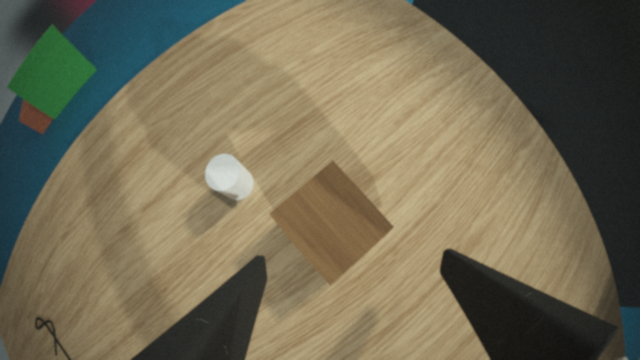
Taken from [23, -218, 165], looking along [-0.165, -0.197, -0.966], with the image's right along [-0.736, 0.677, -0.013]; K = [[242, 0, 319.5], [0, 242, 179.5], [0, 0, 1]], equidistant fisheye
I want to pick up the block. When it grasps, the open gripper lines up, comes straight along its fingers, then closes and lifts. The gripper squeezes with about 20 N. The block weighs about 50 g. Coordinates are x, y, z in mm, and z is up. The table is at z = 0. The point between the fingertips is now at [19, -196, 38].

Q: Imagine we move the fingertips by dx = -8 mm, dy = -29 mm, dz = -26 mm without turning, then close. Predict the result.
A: It's held firmly, and lifts cleanly.

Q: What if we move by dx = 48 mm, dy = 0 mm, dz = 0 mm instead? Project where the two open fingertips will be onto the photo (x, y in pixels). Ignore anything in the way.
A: [207, 317] and [380, 324]

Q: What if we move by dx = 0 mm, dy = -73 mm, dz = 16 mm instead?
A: [179, 162] and [356, 157]

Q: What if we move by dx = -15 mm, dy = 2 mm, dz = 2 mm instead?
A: [290, 252] and [460, 243]

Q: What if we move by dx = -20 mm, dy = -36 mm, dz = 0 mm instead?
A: [251, 193] and [421, 191]

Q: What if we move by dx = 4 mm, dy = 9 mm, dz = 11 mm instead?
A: [266, 289] and [454, 278]

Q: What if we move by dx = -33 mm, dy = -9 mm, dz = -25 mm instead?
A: [304, 219] and [445, 215]

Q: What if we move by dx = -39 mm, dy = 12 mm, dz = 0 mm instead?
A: [337, 236] and [489, 226]
